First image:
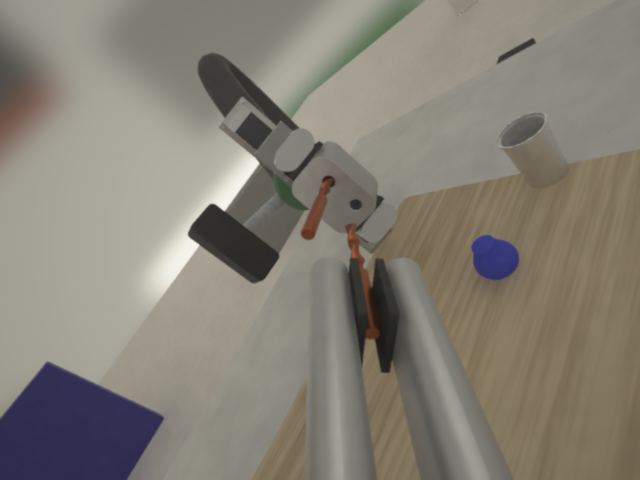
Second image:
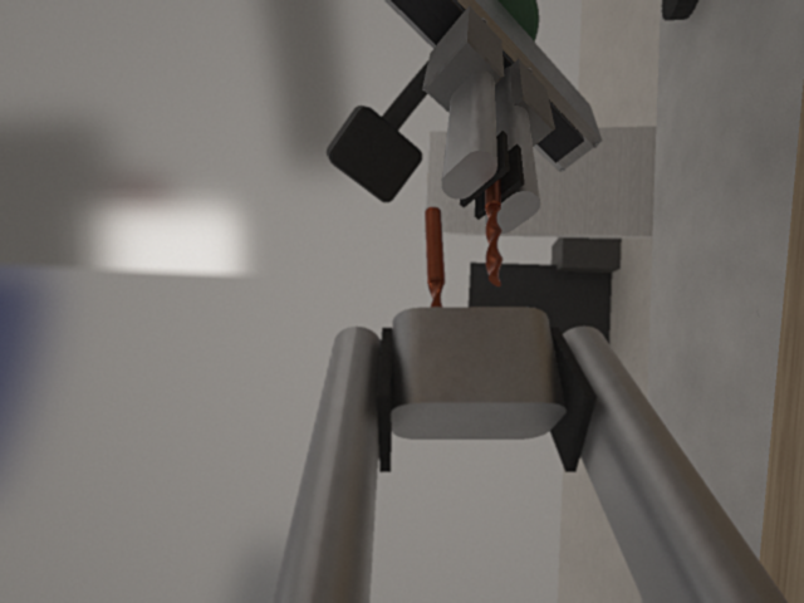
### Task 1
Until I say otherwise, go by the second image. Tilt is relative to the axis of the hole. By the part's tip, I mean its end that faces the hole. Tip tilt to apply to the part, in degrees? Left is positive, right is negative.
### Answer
-5°
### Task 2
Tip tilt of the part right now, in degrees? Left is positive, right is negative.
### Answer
+5°
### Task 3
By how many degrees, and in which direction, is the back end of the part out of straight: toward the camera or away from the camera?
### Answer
10°, away from the camera
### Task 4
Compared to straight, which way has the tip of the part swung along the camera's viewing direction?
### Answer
Toward the camera
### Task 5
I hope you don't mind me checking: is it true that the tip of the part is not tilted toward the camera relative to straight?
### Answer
No
